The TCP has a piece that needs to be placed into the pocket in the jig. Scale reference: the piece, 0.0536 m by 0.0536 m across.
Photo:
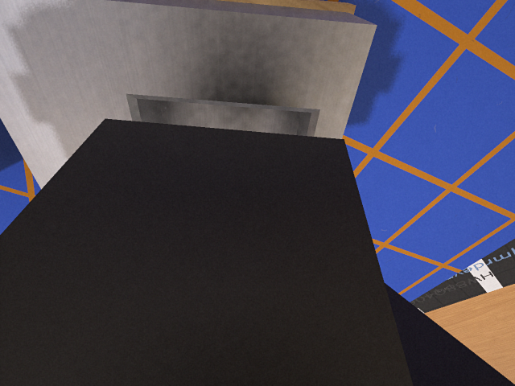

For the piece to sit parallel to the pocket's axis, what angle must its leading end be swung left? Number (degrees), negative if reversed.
1.4
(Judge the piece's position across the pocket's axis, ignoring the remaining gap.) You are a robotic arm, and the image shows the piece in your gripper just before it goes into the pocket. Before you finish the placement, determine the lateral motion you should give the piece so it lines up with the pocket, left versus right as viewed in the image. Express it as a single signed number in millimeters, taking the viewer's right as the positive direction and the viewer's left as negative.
-2.5 mm
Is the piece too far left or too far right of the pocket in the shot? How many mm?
Right, 2.5 mm
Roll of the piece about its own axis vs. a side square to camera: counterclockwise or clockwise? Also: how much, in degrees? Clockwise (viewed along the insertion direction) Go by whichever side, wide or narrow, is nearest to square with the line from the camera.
Counterclockwise, 8.6 degrees
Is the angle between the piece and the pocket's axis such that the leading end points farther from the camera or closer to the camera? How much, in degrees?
Closer, 6.9 degrees
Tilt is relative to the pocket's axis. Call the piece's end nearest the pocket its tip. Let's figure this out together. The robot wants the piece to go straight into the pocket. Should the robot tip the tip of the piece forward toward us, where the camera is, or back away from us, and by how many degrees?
Back away from us, 6.9 degrees.
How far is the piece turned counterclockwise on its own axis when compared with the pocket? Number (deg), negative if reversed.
0.8
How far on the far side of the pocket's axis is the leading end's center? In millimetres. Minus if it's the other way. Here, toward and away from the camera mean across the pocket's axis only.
-5.9
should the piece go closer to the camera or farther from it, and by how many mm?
farther from the camera, 5.9 mm
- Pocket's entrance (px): (224, 179)
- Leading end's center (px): (227, 206)
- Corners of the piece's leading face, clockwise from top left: (105, 118), (344, 138), (301, 260), (157, 247)
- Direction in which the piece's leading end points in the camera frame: [0.07, -0.72, 0.69]
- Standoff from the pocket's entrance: 20.7 mm
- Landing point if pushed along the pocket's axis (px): (233, 167)
